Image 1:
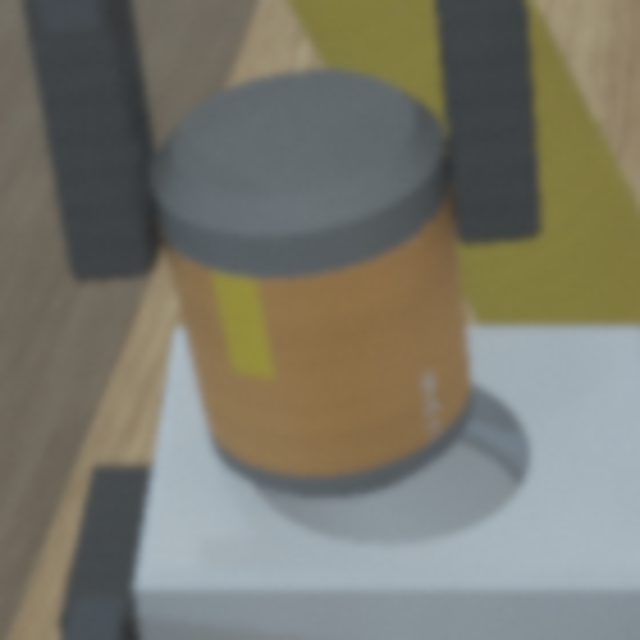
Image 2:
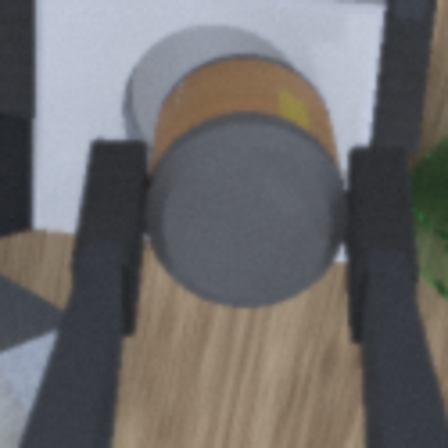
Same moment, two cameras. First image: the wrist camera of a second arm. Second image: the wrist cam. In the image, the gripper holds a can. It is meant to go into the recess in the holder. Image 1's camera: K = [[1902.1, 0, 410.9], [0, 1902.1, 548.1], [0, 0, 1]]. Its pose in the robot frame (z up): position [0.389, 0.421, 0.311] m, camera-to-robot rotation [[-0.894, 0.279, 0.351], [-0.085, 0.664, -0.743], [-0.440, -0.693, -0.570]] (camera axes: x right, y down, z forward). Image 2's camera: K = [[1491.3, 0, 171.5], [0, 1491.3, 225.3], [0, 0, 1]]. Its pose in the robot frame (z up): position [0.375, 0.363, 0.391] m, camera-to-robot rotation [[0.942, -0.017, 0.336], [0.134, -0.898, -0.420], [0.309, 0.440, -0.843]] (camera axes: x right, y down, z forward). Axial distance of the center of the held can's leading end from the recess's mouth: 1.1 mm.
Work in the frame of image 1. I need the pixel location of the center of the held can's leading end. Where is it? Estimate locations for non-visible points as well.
(343, 428)

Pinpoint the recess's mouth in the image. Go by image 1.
(388, 450)

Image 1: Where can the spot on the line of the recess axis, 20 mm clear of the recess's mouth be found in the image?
(386, 249)

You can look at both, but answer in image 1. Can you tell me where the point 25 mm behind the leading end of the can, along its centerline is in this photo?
(299, 170)

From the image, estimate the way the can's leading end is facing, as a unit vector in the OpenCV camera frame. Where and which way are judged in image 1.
[0.11, 0.74, 0.66]

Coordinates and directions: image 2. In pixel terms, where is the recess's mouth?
(215, 115)

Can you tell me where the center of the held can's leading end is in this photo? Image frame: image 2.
(243, 133)

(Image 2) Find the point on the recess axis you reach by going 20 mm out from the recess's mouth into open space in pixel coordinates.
(195, 173)

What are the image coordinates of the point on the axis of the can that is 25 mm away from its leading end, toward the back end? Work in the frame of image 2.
(246, 212)

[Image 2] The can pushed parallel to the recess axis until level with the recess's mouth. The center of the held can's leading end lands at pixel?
(243, 130)

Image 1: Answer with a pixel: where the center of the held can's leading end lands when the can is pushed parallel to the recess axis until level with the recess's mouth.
(343, 438)

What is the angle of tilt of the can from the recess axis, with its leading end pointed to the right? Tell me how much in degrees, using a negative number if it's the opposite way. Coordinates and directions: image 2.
-6

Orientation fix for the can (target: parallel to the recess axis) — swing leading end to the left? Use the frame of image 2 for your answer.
no

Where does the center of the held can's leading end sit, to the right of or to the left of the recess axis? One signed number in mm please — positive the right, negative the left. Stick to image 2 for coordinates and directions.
4

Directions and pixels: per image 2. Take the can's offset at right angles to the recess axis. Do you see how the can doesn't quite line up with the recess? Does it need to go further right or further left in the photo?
It needs to go further left.

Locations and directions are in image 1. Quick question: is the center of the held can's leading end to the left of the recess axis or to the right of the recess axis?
left

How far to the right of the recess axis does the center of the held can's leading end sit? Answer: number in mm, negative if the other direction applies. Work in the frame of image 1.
-4
